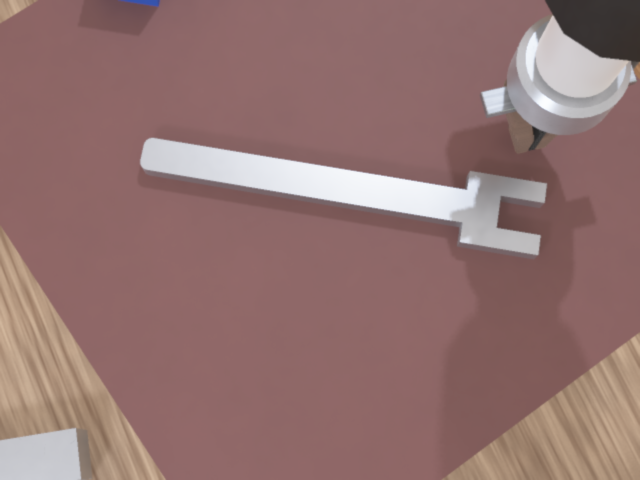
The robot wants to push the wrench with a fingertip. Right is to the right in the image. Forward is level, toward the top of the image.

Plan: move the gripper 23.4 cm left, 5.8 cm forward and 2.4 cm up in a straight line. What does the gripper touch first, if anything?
Nothing
